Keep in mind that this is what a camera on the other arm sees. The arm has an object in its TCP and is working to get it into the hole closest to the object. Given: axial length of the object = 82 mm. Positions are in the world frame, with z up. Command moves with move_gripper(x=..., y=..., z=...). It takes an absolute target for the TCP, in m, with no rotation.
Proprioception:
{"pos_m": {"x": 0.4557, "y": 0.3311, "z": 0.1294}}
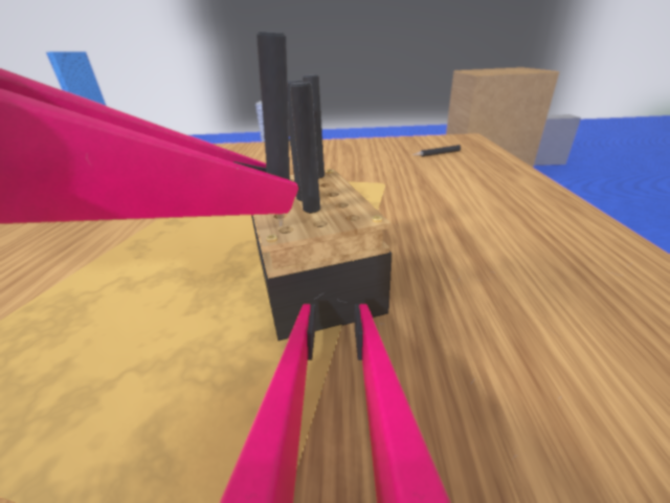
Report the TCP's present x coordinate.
0.4557

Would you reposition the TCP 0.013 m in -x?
move_gripper(x=0.4427, y=0.3311, z=0.1294)

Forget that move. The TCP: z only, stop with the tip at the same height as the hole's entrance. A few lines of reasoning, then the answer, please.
Now at {"x": 0.4557, "y": 0.3311, "z": 0.1294}
Move by {"x": 0.0000, "y": 0.0000, "z": -0.0047}
x: 0.4557 + 0.0000 = 0.4557
y: 0.3311 + 0.0000 = 0.3311
z: 0.1294 - 0.0047 = 0.1247
Final answer: move_gripper(x=0.4557, y=0.3311, z=0.1247)
